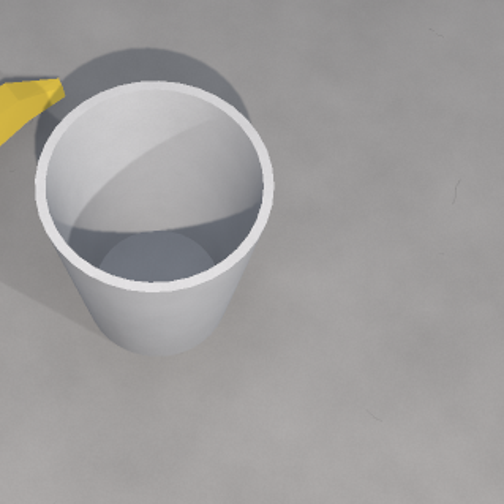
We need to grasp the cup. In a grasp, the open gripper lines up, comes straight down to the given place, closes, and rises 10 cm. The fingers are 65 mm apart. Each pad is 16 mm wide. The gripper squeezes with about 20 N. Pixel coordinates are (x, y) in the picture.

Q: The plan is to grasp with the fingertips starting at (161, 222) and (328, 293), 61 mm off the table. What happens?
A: It's held firmly, and lifts cleanly.
